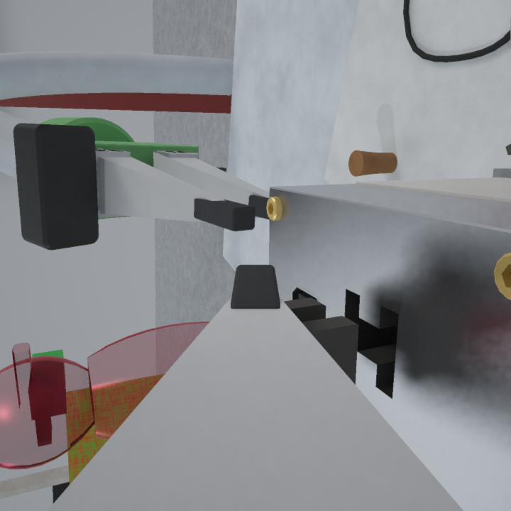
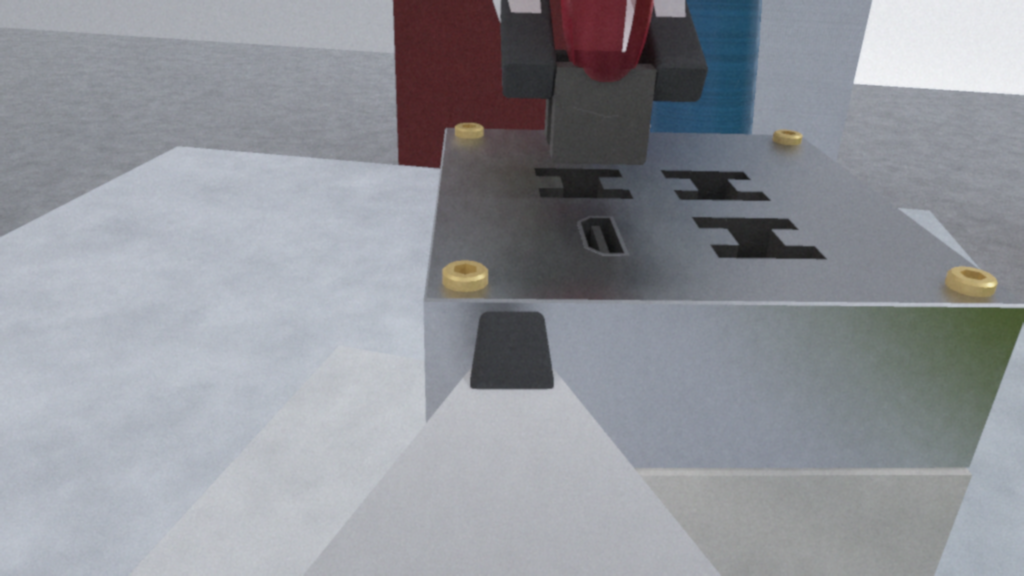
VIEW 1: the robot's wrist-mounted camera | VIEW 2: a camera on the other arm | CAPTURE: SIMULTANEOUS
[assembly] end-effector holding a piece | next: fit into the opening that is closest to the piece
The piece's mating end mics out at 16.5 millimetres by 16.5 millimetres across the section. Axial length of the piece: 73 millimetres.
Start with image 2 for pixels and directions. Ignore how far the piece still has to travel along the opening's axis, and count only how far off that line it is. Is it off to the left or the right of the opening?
right
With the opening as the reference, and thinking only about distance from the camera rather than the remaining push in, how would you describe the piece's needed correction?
Further from the camera
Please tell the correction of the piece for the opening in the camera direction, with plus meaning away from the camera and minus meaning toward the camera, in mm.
+2 mm
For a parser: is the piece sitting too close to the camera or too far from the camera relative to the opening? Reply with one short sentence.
It is too close to the camera.
